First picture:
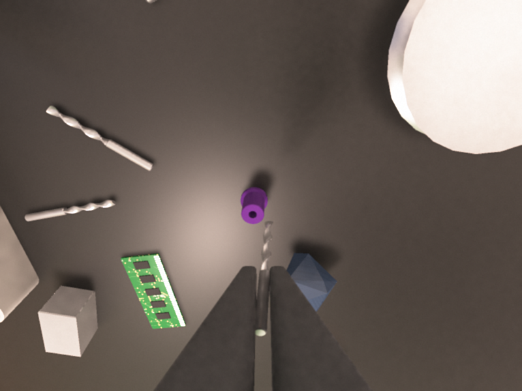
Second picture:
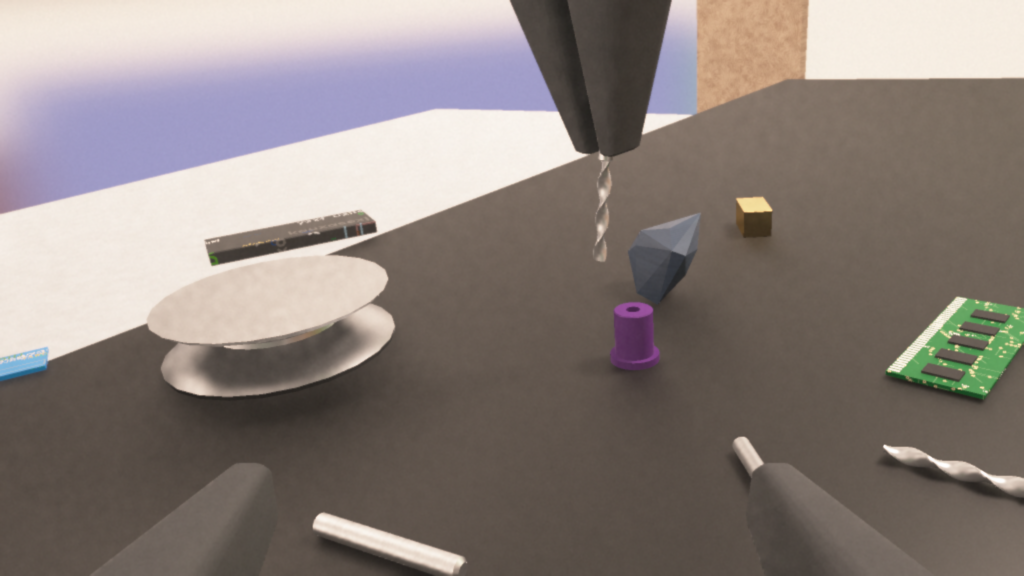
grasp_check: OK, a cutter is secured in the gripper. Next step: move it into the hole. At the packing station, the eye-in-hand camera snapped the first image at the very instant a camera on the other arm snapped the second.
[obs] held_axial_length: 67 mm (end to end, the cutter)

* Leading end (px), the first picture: (268, 222)
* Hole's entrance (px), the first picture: (252, 214)
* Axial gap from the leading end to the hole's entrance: 19.2 mm
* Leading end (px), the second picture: (599, 260)
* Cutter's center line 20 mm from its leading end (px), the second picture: (602, 207)
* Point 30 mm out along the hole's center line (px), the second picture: (630, 233)
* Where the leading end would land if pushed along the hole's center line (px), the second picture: (601, 307)
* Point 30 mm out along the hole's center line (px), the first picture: (249, 242)
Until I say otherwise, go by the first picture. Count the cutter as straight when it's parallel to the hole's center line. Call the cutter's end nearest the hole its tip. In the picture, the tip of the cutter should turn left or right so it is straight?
left
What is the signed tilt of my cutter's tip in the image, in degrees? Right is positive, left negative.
2°
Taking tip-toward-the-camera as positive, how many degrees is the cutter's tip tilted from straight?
6 degrees
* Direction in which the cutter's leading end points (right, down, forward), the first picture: [0.07, -0.55, 0.83]
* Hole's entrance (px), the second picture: (633, 309)
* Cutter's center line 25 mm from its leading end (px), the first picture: (266, 253)
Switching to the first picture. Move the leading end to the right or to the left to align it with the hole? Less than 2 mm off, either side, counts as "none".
Left
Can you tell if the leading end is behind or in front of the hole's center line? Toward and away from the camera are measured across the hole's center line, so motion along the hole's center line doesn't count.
In front
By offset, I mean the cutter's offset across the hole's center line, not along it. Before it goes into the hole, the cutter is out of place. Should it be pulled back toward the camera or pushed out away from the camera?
Pushed out
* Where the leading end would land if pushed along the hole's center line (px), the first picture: (269, 206)
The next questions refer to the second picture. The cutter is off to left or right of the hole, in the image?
Left
